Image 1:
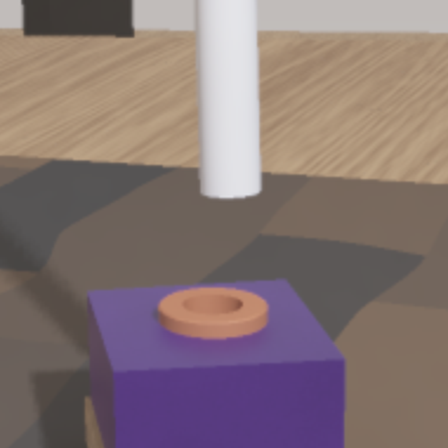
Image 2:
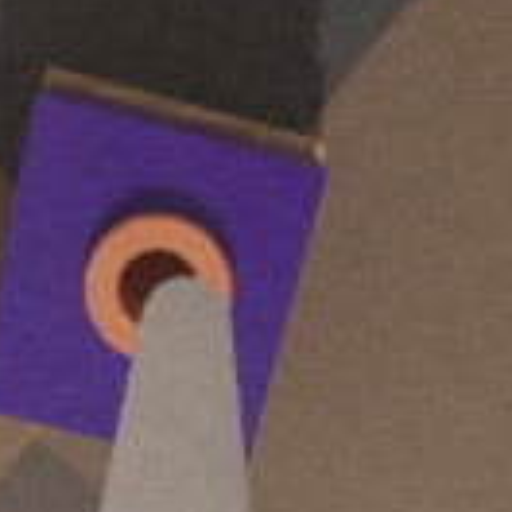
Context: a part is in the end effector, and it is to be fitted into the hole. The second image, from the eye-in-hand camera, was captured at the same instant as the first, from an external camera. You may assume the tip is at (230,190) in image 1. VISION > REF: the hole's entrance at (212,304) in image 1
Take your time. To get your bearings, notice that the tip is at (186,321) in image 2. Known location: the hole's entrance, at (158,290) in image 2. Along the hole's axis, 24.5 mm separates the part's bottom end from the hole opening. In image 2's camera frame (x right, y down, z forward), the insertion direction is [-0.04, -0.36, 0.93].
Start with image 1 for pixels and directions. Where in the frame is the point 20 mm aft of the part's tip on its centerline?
(227,96)
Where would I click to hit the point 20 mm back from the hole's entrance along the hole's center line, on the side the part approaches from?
(211,214)
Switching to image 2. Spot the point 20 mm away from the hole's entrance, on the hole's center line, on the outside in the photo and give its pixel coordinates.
(155,317)
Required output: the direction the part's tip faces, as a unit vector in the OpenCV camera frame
[-0.04, -0.32, 0.95]
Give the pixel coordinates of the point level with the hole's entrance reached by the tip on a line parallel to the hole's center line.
(187,288)
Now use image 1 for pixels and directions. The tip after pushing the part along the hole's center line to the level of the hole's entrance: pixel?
(231,300)
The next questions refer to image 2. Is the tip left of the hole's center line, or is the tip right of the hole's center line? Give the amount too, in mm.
4.4 mm right
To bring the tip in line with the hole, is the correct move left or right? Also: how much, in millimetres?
4.4 mm left
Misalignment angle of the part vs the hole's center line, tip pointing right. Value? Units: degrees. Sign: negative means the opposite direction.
0
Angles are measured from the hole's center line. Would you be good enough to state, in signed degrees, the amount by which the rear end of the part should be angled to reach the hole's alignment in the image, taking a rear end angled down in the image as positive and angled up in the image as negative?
+2°
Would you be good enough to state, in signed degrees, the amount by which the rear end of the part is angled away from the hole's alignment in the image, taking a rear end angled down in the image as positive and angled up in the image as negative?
-2°
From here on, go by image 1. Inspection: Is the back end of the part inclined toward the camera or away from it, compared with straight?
The back end is inclined 2° away from the camera.
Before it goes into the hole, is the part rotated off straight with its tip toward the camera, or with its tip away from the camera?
It's rotated with its tip toward the camera.
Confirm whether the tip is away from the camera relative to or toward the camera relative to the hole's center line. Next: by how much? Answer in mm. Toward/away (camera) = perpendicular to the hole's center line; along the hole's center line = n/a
2.2 mm away
